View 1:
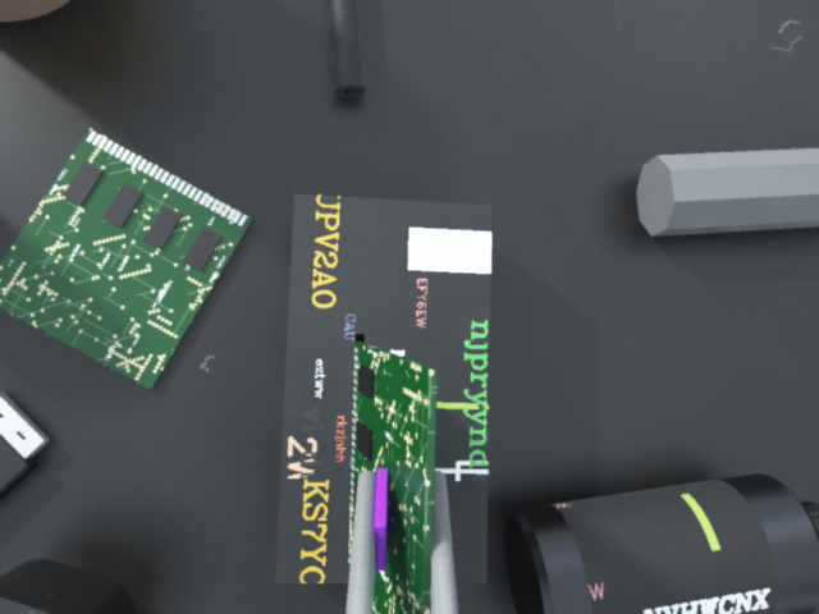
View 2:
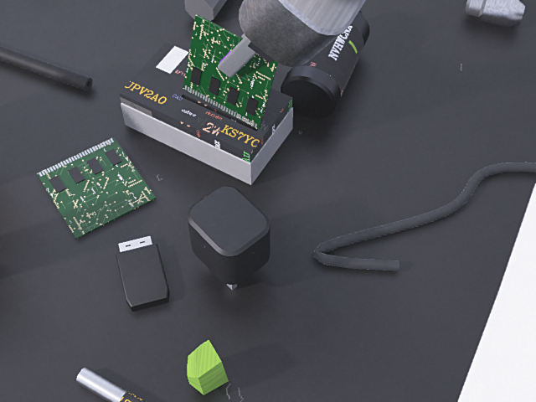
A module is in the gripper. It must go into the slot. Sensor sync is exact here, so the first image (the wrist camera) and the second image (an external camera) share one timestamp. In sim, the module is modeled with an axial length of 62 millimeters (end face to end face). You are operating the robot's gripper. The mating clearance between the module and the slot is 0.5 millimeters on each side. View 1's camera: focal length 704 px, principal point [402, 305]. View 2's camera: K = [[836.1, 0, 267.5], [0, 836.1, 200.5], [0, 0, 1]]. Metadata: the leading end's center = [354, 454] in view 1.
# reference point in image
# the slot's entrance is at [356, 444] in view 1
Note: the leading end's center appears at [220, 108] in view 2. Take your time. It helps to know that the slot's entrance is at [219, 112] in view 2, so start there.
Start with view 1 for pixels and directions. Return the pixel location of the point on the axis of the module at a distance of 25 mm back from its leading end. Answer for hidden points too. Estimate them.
[377, 480]

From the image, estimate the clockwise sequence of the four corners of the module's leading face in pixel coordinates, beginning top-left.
[354, 345], [360, 345], [354, 563], [348, 563]

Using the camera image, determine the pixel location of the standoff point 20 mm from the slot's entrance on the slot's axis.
[359, 451]

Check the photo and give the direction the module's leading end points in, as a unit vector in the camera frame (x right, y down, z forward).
[-0.27, -0.03, 0.96]

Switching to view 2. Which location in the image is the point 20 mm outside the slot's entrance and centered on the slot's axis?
[217, 92]

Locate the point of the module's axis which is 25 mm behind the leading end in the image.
[227, 80]

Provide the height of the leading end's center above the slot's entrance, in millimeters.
6

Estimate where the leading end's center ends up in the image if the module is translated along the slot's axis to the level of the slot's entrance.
[221, 114]

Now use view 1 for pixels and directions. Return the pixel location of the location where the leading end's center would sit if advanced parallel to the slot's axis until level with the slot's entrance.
[353, 452]

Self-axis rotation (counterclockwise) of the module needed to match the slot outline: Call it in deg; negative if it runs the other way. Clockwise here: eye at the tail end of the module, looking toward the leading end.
-1

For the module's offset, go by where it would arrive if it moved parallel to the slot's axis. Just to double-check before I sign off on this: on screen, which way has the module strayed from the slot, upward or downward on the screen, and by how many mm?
Downward, 2 mm

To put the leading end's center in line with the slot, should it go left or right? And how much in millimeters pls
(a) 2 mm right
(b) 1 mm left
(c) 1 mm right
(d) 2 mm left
c

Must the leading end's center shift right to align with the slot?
yes

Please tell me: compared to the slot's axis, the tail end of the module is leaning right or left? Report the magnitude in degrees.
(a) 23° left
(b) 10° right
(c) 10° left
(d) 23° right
b

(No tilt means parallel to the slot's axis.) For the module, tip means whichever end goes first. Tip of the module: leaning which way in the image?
Left

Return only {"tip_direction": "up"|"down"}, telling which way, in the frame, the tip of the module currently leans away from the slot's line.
{"tip_direction": "up"}

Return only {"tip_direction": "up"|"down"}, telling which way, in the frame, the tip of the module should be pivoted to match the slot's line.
{"tip_direction": "down"}

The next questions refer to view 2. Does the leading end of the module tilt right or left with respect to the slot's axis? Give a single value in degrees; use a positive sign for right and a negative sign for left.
-12

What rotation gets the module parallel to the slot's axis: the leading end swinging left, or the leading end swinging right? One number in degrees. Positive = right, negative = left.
12
